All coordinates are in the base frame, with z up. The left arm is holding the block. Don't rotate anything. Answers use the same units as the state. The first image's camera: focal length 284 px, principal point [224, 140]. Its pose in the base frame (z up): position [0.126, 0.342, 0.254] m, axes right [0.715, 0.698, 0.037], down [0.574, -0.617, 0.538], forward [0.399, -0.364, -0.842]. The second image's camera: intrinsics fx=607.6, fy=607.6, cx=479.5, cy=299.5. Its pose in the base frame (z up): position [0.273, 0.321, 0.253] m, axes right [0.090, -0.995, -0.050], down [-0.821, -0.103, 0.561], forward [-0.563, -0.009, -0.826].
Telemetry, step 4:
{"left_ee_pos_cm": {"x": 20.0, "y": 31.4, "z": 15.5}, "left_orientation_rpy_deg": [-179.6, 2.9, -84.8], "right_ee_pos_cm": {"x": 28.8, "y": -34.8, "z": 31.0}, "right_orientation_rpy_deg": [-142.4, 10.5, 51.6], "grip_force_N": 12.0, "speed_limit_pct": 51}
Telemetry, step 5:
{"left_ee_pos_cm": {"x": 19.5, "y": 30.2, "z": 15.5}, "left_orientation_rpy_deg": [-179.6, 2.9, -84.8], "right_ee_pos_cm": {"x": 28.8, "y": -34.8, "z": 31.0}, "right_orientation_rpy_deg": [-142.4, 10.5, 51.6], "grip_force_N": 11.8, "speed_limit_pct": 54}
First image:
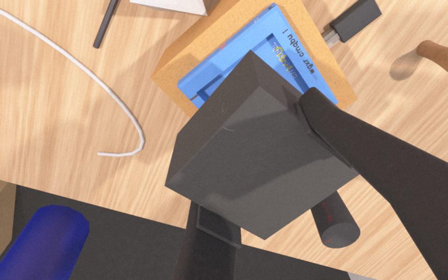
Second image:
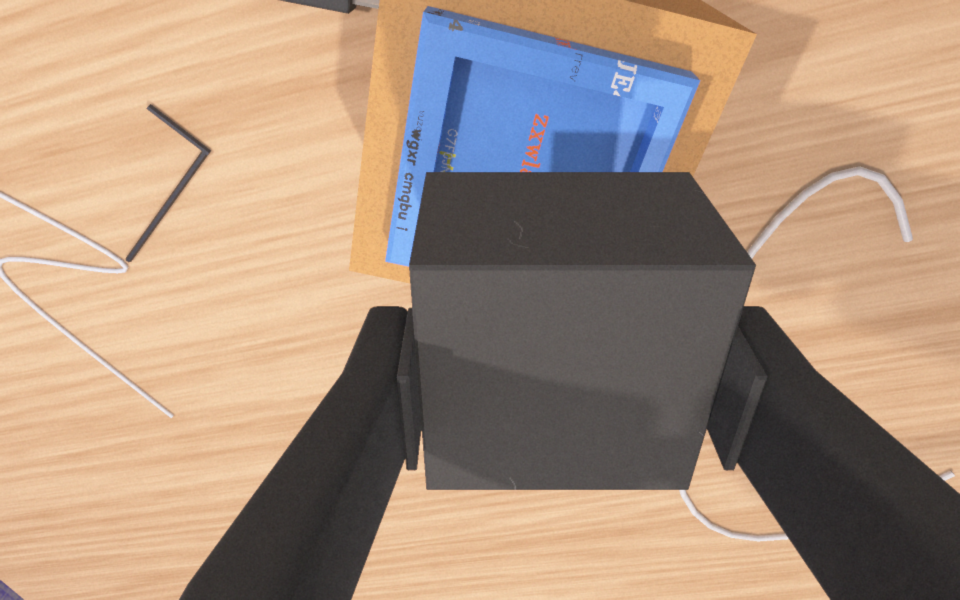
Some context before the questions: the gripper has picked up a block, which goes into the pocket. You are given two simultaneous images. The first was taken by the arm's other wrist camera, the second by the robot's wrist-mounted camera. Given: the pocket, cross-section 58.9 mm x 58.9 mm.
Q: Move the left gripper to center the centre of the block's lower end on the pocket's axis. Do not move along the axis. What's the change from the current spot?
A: {"x": 0.8, "y": 0.4, "z": 0.0}

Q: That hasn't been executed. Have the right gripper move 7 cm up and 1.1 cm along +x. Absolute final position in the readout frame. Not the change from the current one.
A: {"x": 29.9, "y": -34.8, "z": 38.0}
